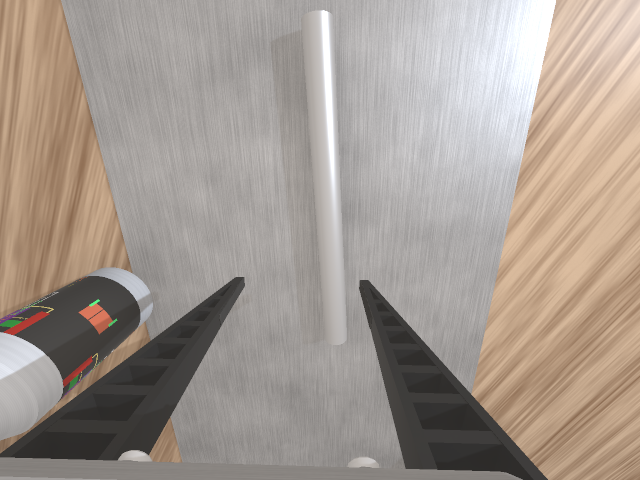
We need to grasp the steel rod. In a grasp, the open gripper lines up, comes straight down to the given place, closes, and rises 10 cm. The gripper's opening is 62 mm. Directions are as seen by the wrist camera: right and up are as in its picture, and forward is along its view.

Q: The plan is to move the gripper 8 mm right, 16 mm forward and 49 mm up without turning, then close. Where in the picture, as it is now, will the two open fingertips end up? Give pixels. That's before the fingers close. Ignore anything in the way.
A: (265, 195) and (368, 197)

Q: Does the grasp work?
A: No.

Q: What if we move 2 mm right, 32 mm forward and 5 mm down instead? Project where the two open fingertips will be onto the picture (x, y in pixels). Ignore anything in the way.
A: (261, 281) and (355, 284)

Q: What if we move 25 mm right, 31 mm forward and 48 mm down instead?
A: (296, 347) and (390, 349)

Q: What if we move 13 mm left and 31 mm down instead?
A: (221, 338) and (335, 341)

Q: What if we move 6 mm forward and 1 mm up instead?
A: (247, 278) and (357, 280)
